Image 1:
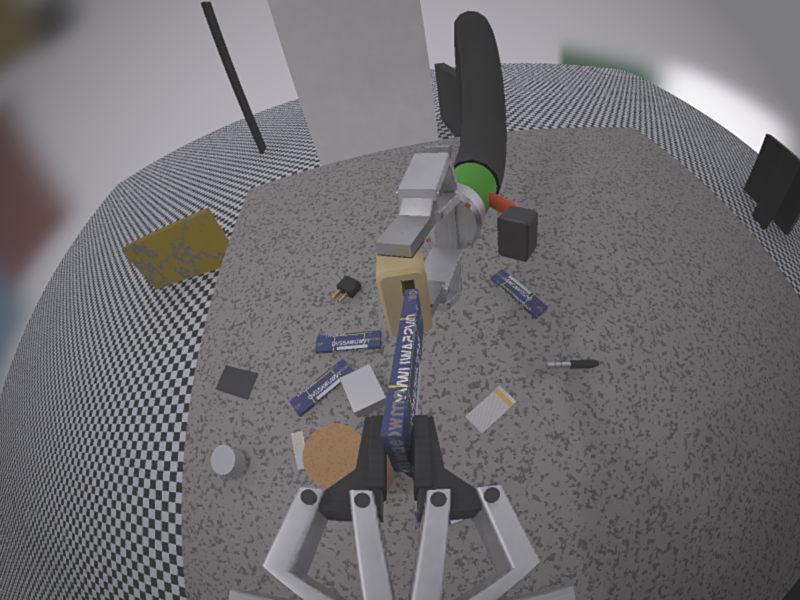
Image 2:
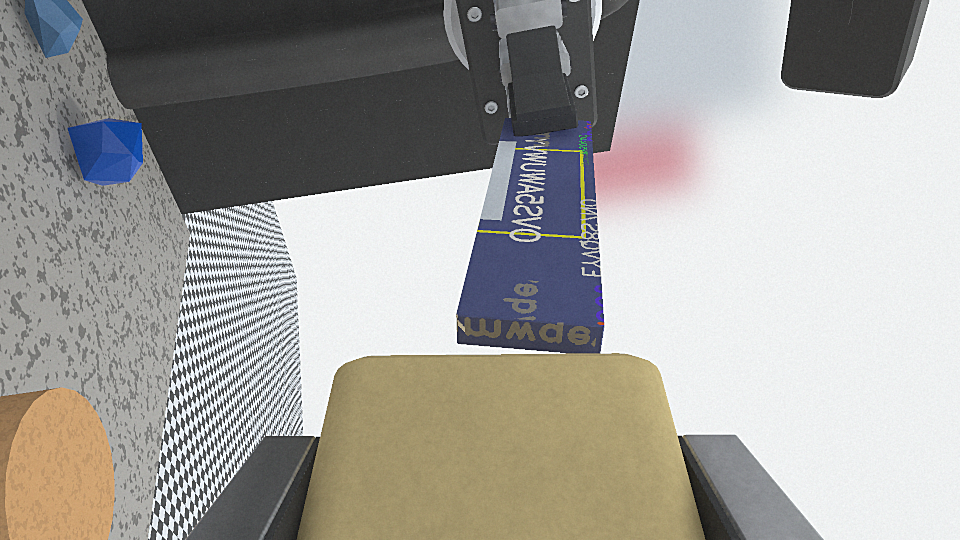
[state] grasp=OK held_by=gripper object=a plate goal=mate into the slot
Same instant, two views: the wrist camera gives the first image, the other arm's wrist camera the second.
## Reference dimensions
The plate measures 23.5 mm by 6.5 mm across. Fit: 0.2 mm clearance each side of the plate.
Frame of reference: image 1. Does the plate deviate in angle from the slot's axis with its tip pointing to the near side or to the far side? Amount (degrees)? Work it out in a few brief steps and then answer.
If it were straight, the plate would be seen about 40° from end-on
It's seen about 34° from end-on
Its tail end leans 40 - 34 = 6° to the near side, so its tip points to the far side
Answer: Far side, 6°
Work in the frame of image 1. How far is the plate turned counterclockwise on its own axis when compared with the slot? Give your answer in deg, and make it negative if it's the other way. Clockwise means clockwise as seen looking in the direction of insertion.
1
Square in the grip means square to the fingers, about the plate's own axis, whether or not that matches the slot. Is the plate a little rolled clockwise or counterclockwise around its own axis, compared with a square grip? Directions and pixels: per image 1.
Counterclockwise
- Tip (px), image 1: [414, 308]
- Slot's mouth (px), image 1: [410, 298]
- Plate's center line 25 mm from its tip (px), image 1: [411, 338]
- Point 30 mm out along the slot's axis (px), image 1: [415, 337]
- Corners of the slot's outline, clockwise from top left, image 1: [400, 281], [413, 279], [419, 314], [407, 315]
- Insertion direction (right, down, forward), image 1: [-0.05, -0.61, 0.79]
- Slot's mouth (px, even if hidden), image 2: [531, 387]
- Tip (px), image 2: [528, 336]
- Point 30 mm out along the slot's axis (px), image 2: [522, 256]
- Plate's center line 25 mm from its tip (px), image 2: [536, 250]
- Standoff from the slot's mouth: 8.9 mm
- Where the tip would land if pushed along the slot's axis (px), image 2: [531, 381]
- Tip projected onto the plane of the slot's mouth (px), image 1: [413, 298]
